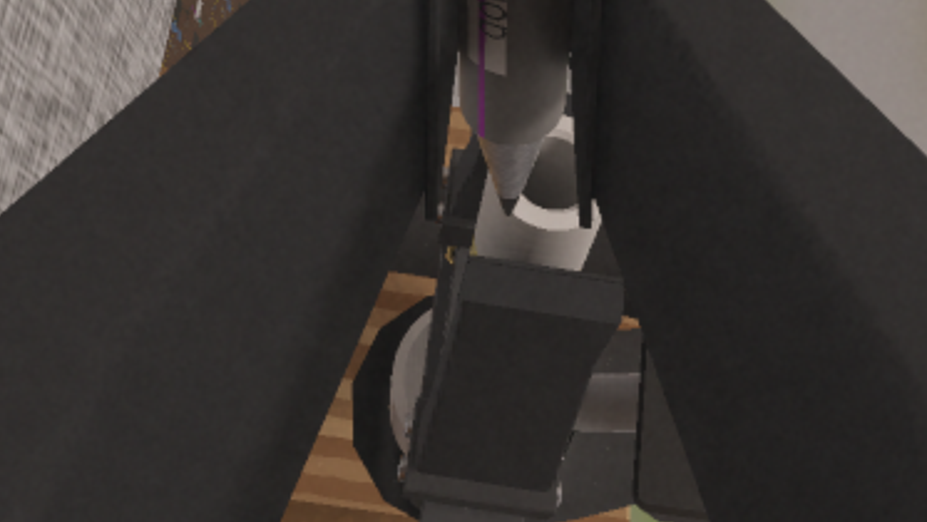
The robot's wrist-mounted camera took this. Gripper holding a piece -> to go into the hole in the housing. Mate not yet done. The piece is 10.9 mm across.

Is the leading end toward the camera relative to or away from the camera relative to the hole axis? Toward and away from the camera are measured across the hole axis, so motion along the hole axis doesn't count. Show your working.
Leading end at (508, 211), hole at (553, 169)
Gap along the axis ≈ 26.0 mm
Pushed straight in, it lands at (487, 290)
Its miss has a component of 134.9 px toward the camera
Scale that way ≈ 6.76 px/mm
Offset = 134.9 / 6.76 = 20.0 mm
=> toward
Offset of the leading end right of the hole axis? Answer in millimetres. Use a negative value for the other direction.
-4.0
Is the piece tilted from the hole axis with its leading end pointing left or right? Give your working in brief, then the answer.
Leading end at (508, 211)
30 mm back along its center line: (512, 73)
If it were straight, that would be at (541, 88)
The difference has a component of 32.0 px left
At about 10.07 px/mm, that's 32.0 / 10.07 = 3.2 mm
Its tail end leans asin(3.2 / 30) = 6° that way, so its leading end points right
=> right
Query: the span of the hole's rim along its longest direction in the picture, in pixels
81 px
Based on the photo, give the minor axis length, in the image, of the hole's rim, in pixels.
72 px
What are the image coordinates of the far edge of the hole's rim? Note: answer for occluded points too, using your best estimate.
(563, 135)
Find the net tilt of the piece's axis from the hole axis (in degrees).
6 degrees
